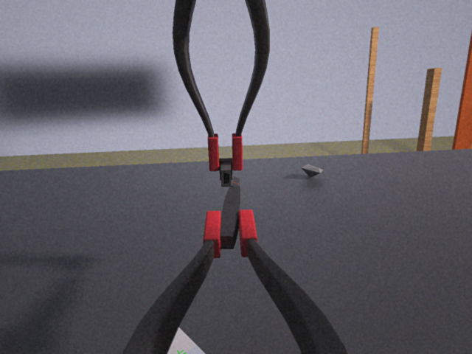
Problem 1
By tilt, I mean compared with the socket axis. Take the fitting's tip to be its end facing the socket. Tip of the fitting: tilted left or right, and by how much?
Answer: Right by 5.5°
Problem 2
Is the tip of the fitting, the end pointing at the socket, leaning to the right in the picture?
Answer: Yes
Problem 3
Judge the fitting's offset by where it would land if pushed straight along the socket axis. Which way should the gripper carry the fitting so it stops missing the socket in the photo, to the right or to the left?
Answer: It should carry it to the left.
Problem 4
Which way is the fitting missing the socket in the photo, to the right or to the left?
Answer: It's missing it to the right.
